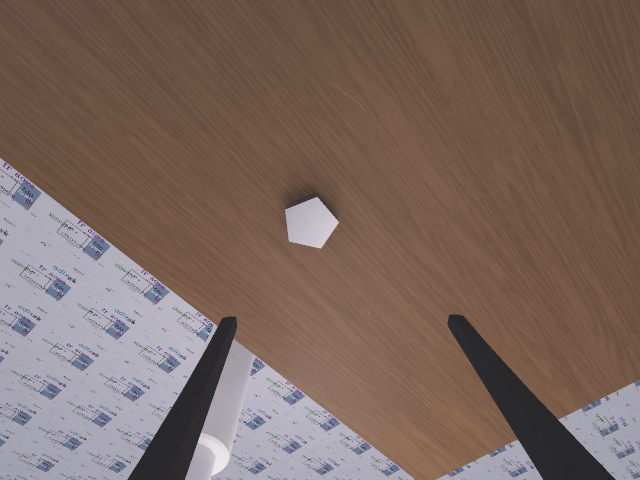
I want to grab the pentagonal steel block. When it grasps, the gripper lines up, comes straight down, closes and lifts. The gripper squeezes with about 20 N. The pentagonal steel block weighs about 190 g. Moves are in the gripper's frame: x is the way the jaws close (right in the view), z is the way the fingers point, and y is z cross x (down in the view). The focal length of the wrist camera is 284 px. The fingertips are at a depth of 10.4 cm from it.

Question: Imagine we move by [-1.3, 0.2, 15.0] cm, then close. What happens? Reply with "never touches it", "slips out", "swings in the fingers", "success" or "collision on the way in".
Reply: success

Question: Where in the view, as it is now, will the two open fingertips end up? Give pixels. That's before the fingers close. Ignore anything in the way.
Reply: [265, 209] and [356, 209]

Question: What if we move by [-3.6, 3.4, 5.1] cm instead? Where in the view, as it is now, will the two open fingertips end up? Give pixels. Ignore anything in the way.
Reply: [202, 312] and [338, 311]

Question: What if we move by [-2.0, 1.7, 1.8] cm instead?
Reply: [206, 325] and [380, 324]

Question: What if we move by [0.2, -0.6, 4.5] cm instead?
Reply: [262, 253] and [416, 253]

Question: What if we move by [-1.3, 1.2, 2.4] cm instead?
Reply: [224, 308] and [394, 307]
